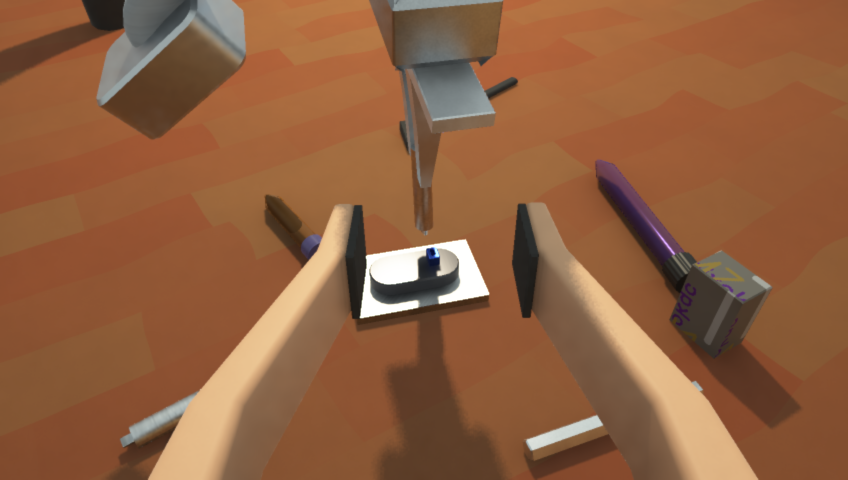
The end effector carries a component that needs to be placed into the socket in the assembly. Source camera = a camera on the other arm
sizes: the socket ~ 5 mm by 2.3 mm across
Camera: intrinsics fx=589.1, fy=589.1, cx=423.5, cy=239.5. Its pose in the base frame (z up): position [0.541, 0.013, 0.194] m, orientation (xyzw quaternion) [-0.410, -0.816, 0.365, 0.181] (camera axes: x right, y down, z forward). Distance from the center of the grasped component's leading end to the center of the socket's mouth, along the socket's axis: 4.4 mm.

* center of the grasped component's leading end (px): [424, 233]
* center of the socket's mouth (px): [432, 252]
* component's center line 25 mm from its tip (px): [422, 190]
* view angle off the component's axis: 56 degrees
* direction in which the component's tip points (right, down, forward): [0.04, 0.82, 0.58]
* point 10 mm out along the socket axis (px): [433, 237]
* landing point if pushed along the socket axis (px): [424, 239]
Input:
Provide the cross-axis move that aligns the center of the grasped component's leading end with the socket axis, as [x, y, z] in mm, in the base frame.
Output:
[5.0, 9.0, 0.0]
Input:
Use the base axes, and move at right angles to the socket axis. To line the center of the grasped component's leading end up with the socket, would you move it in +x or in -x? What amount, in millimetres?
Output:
+x, 5 mm
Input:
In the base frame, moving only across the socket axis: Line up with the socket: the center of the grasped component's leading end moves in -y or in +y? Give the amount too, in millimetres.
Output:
+y, 9 mm
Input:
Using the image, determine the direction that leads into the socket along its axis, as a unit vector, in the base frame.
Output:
[0.00, 0.00, -1.00]
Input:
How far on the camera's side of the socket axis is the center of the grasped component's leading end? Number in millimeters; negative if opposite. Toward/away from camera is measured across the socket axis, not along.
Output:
-9
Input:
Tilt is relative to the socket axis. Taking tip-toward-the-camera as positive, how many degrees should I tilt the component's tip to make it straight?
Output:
-7 degrees
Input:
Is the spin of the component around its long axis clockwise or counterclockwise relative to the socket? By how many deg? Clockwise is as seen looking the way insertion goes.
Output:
Hard to tell from this view: probably between 12 degrees clockwise and 26 degrees counterclockwise. A closer look or another angle would help.
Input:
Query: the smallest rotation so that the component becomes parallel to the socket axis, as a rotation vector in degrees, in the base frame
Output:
[-6, 4, 0]
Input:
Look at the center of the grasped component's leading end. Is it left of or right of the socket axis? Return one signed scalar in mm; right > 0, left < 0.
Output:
-4
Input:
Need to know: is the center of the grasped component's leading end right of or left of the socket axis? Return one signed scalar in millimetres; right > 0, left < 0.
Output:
-4
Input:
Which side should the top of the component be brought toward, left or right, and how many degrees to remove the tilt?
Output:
Right, 2°
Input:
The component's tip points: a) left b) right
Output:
b
